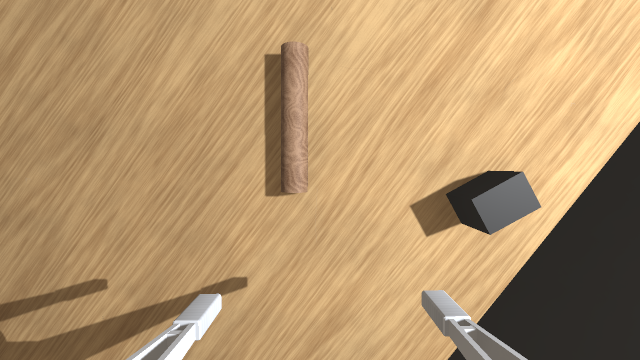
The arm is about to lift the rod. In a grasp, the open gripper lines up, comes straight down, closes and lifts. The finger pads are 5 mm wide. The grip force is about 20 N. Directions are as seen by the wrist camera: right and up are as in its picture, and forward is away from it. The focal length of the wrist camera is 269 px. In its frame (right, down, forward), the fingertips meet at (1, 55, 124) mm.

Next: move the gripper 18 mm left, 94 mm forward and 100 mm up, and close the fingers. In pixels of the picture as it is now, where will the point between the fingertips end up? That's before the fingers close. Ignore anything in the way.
(299, 124)

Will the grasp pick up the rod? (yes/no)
no

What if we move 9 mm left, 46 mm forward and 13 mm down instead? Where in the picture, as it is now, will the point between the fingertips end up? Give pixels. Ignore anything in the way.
(306, 287)

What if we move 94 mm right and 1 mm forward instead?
(523, 298)

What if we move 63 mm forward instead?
(321, 259)

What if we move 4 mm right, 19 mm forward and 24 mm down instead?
(328, 329)

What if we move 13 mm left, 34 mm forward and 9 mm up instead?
(298, 259)

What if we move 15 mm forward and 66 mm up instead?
(321, 159)

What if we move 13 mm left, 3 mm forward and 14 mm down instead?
(294, 326)
